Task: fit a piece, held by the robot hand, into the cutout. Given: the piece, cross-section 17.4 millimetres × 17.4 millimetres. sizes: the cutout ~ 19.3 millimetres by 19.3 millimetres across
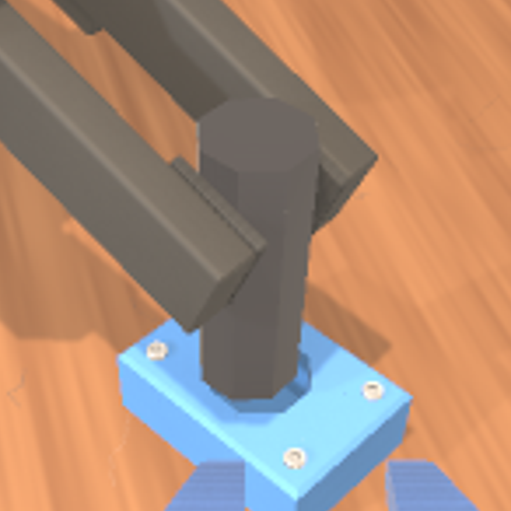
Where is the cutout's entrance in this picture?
[260, 373]
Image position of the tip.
[247, 363]
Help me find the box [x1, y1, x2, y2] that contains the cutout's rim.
[209, 335, 311, 413]
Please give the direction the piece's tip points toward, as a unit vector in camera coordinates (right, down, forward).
[-0.03, 0.64, 0.77]
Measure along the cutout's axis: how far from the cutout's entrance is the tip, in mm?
6 mm
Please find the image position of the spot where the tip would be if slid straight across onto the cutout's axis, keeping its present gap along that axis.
[261, 352]
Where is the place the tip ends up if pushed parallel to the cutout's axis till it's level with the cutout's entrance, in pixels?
[246, 383]
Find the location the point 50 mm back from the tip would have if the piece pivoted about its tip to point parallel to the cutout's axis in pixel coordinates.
[254, 138]
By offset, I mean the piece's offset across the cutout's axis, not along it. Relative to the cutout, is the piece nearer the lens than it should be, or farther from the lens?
Nearer
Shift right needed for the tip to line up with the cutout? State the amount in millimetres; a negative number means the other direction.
2
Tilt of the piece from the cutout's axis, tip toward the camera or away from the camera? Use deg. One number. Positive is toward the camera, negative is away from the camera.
1
